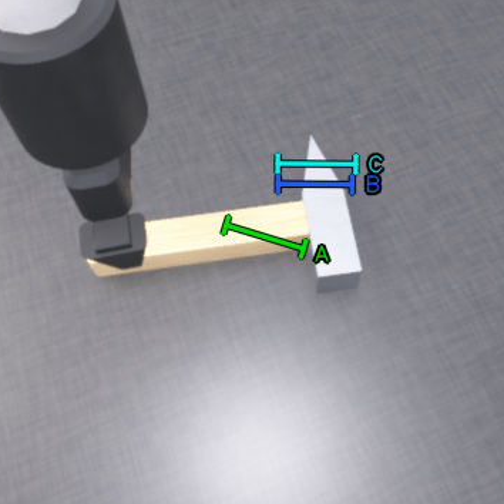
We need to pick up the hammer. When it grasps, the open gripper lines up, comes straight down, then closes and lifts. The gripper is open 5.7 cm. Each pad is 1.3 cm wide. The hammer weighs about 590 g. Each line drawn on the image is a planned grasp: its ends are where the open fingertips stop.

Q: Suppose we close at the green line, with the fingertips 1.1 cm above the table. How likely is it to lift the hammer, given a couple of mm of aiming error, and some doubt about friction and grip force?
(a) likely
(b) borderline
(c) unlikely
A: c
